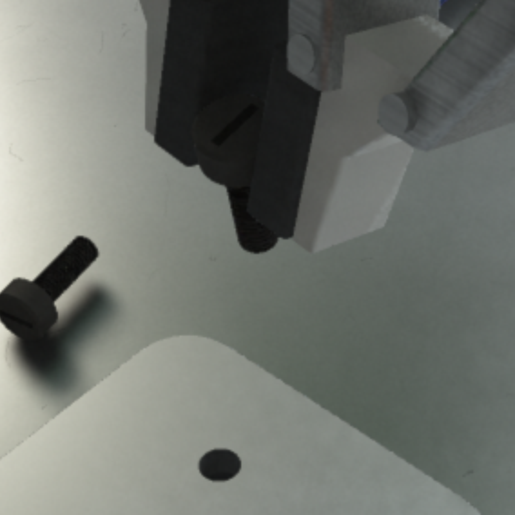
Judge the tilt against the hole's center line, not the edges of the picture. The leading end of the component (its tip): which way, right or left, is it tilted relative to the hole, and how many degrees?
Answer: Right, 6°
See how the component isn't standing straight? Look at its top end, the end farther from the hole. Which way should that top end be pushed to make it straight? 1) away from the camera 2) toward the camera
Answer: 1
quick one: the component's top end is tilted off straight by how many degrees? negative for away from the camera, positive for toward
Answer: +10°
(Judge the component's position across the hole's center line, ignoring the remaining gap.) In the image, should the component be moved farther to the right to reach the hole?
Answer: No
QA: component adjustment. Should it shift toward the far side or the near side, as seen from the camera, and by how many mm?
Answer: Near side, 6.2 mm
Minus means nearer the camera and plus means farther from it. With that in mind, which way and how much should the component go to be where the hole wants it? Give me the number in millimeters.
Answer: -6.2 mm
